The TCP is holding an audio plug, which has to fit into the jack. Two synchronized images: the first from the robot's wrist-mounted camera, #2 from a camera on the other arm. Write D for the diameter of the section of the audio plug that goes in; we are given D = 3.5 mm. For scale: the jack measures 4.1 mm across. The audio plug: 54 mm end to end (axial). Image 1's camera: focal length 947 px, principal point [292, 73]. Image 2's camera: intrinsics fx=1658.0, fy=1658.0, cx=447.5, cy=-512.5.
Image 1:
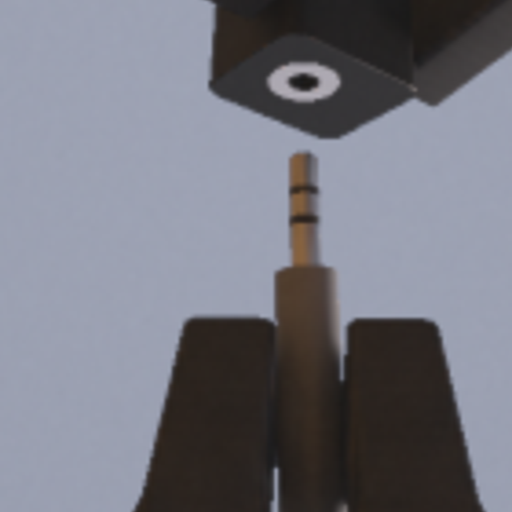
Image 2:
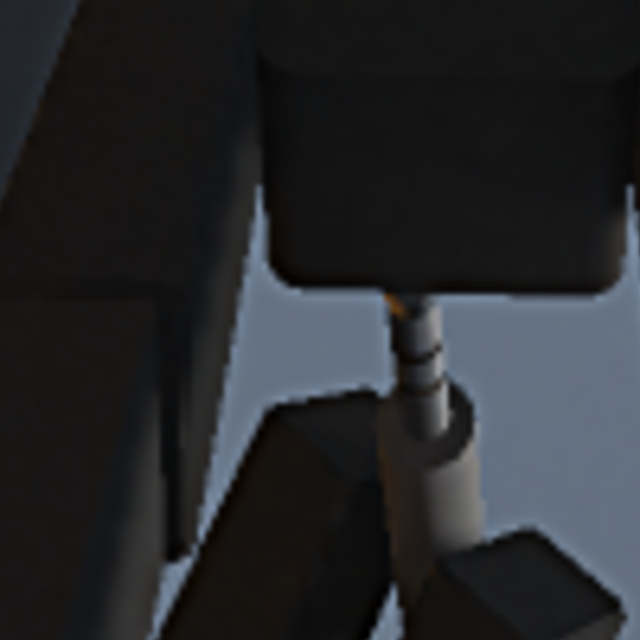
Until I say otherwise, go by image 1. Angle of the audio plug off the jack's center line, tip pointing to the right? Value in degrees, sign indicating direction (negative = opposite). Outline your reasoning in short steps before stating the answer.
Tip at [302, 155]
30 mm back along its center line: [310, 428]
If it were straight, that would be at [299, 425]
The difference has a component of 10.9 px to the right
At about 9.96 px/mm, that's 10.9 / 9.96 = 1.1 mm
Its tail end leans asin(1.1 / 30) = 2° that way, so its tip points to the left
So: -2
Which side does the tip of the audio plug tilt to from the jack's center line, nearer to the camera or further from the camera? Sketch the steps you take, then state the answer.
If it were straight, the audio plug would be seen about 63° from end-on
It's seen about 67° from end-on
Its tail end leans 67 - 63 = 4° further from the camera, so its tip points nearer to the camera
So: Nearer
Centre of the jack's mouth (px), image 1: [303, 82]
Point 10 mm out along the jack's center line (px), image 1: [303, 155]
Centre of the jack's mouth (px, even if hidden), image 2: [409, 185]
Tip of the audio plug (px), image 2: [411, 290]
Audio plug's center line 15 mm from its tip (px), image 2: [426, 430]
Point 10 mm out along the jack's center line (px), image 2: [409, 293]
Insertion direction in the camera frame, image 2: [0.02, -0.89, -0.45]
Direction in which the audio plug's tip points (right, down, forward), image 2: [-0.06, -0.88, -0.47]
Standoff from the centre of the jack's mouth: 9.9 mm
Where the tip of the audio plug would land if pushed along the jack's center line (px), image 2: [412, 182]
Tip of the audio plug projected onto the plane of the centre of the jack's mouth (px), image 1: [303, 83]
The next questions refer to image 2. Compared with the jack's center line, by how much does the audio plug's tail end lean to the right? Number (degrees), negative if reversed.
+4
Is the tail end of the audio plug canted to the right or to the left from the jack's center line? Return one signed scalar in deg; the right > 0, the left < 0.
+4
